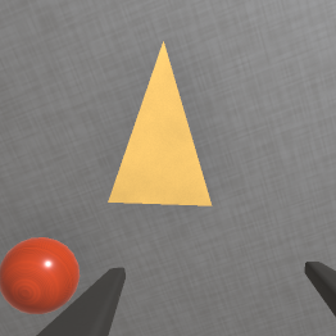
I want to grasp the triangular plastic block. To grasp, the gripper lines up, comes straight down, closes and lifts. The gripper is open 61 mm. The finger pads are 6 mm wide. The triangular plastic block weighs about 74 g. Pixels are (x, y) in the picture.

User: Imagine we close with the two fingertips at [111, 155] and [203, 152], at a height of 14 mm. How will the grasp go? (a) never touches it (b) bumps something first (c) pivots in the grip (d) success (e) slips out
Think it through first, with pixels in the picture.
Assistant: Way in: clear.
The fingers overlap it by 11 mm from their tips.
Width at the pads: 47 mm
Once gripped, the pads press on it about 20° from head-on.
Weight: about 74 g
Center of mass: [162, 151], 1 mm horizontally from the middle of where it's gripped
The pads can hold that.
Answer: d
